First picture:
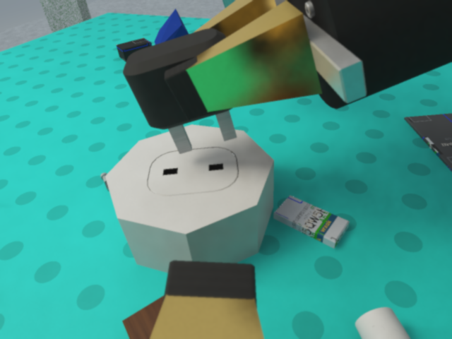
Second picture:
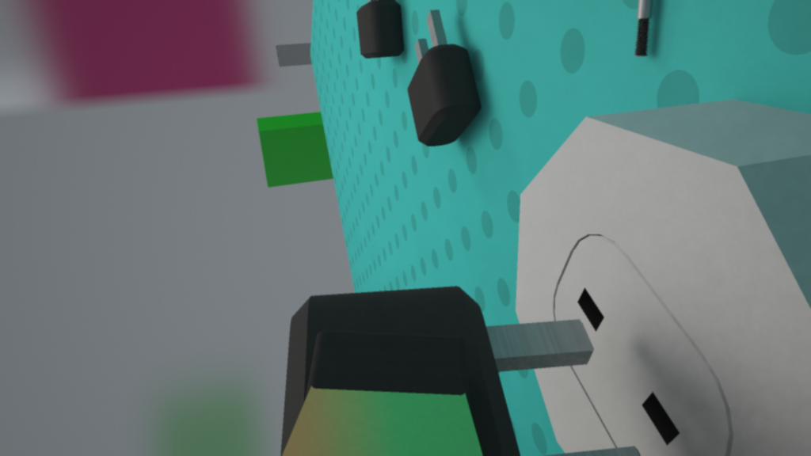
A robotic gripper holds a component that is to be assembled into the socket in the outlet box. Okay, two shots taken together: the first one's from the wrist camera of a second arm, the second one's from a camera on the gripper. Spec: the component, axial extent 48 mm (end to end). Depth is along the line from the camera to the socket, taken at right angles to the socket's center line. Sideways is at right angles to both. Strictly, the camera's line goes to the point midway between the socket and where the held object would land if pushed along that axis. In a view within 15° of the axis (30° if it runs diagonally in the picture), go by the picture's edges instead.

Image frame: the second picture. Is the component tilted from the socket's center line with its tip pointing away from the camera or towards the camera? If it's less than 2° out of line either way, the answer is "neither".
Towards
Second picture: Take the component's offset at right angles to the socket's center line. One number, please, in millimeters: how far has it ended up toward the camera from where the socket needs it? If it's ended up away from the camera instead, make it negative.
+8.4 mm
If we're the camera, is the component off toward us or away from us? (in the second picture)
toward us
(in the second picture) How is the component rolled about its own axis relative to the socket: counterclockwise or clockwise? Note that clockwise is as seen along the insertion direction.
Counterclockwise
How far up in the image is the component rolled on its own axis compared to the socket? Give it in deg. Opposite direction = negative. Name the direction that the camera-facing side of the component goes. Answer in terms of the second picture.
4
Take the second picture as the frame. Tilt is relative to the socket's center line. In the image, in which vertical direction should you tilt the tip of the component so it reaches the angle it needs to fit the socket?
Up
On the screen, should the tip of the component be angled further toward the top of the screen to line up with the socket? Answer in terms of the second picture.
Yes
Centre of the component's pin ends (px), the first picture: (208, 144)
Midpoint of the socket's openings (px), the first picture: (193, 169)
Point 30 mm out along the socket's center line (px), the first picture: (183, 114)
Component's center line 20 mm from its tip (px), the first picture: (194, 108)
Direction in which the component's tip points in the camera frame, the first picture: [0.25, 0.72, 0.64]
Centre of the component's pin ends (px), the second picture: (611, 401)
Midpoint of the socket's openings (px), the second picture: (622, 359)
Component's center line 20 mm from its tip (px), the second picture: (483, 413)
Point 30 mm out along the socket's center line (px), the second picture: (463, 400)
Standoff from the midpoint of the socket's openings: 0.0097 m
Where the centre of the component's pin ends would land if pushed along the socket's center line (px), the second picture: (664, 386)
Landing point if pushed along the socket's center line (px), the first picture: (210, 160)
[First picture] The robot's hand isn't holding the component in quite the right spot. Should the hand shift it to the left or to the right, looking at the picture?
It should shift it to the left.
